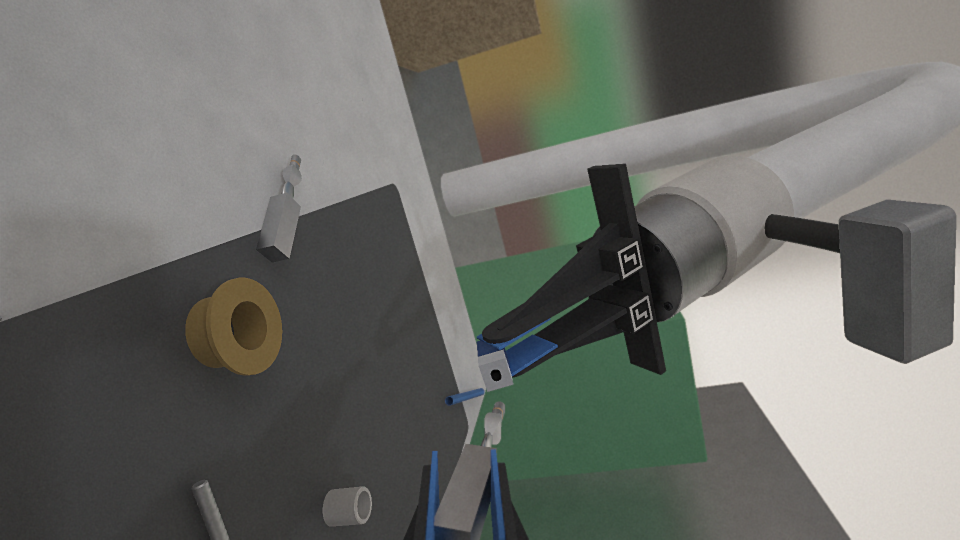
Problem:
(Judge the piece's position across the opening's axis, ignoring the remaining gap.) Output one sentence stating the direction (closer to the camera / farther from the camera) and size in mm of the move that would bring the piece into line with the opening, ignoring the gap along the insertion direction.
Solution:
Move it 3.5 mm farther from the camera.
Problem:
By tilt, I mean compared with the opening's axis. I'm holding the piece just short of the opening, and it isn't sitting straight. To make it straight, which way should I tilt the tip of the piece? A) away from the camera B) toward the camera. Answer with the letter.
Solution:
B
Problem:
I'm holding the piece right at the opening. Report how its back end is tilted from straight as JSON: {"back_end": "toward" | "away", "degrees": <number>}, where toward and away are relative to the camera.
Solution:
{"back_end": "toward", "degrees": 6}
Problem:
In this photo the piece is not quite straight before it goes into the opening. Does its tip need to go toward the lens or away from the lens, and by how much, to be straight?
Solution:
Toward the lens, 6°
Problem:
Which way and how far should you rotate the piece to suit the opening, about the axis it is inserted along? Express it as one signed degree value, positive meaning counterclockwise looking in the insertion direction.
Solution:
+17°
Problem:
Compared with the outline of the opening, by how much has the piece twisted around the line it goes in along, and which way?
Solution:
Clockwise, 17°.
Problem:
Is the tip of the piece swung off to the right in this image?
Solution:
Yes.
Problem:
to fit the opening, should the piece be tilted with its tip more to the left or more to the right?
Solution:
left
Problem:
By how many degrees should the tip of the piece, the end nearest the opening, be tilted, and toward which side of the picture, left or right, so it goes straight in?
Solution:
15° to the left
